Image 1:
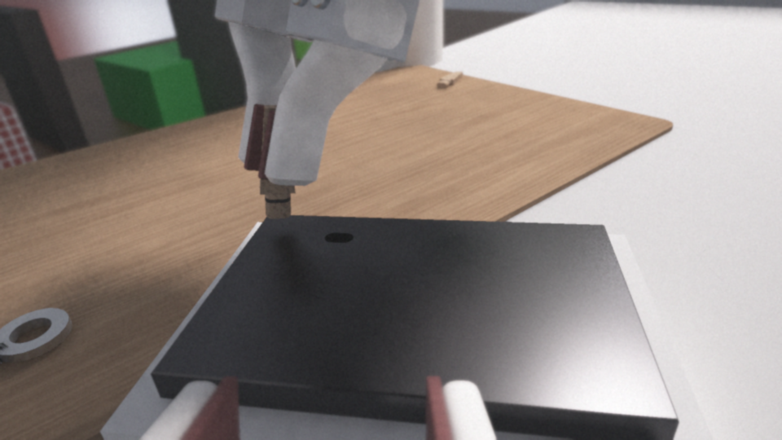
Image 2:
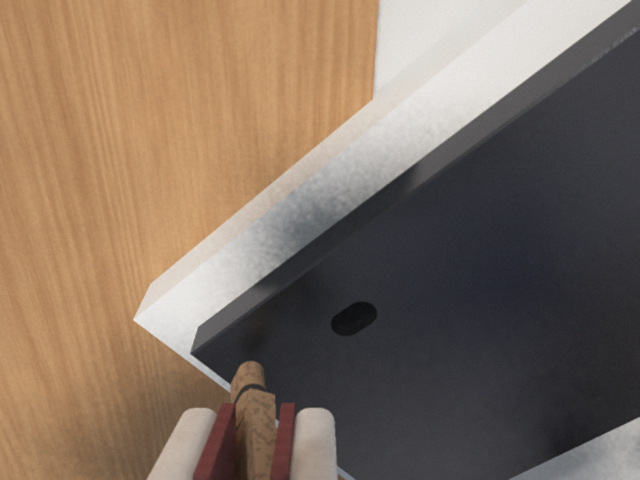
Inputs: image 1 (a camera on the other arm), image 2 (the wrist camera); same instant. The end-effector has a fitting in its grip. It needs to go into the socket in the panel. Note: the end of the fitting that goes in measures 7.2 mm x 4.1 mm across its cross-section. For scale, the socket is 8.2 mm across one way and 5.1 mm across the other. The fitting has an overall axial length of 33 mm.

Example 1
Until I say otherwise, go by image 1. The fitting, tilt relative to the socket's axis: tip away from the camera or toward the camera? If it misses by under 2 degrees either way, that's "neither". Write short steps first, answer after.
Tip at (278, 214)
30 mm back along its center line: (274, 118)
If it were straight, that would be at (258, 113)
The difference has a component of 4.4 px toward the camera
At about 1.2 px/mm, that's 4.4 / 1.2 = 3.7 mm
Its back end leans asin(3.7 / 30) = 7° that way, so its tip points away from the camera
Final answer: Away

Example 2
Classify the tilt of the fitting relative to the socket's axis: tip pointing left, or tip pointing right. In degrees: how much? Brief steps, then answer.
Tip at (278, 214)
30 mm back along its center line: (274, 118)
If it were straight, that would be at (258, 113)
The difference has a component of 15.7 px right
At about 3.99 px/mm, that's 15.7 / 3.99 = 3.9 mm
Its back end leans asin(3.9 / 30) = 7° that way, so its tip points left
Final answer: Left, 7 degrees

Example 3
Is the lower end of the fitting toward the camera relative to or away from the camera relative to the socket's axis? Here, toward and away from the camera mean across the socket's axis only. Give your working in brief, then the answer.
Image 1: tip at (278, 214), socket at (339, 237)
Image 2: tip at (246, 377), socket at (353, 319)
Let g be the gap along the axis, d the offset away from image 1's camera, and s the offset to the right in image 1
s ≈ -15.6 mm
In image 1 it looks 8.9 mm out along the axis: 0.85 g + 0.52 d + 0.03 s = 8.9
In image 2 it looks -18.0 mm across the axis (right is positive): -0.84 d + 0.54 s = -18.0
Solving: g = 4.0 mm, d = 11.4 mm
Final answer: Away

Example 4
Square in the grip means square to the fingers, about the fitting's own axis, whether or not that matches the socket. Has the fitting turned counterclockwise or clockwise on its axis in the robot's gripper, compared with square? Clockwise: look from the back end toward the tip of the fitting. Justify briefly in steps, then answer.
Across its tip, its midline runs from (265, 215) to (290, 214)
Square in the fingers, that would run from (267, 218) to (289, 211)
So it's rolled about 26° clockwise
Final answer: Clockwise

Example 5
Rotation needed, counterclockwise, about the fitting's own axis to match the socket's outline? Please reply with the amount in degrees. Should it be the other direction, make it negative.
-22

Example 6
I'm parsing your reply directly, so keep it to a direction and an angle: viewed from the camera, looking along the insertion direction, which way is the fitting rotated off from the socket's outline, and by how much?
counterclockwise 22°

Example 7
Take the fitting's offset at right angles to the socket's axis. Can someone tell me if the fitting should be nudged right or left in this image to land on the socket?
It should be nudged right.

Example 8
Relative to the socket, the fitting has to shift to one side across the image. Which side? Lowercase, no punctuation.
right

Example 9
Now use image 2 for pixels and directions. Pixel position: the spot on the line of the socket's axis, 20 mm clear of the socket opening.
(362, 418)

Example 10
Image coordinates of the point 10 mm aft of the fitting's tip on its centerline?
(250, 424)

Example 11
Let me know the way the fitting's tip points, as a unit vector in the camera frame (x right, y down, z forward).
[-0.17, -0.44, 0.88]

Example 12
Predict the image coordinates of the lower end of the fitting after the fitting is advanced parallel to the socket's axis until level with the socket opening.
(249, 360)

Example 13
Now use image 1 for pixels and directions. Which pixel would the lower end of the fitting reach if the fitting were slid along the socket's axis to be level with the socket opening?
(280, 226)

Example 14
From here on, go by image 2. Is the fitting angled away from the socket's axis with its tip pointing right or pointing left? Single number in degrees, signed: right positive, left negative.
-10

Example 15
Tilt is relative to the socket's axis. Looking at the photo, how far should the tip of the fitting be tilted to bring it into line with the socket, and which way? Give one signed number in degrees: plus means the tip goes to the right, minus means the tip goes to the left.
10°
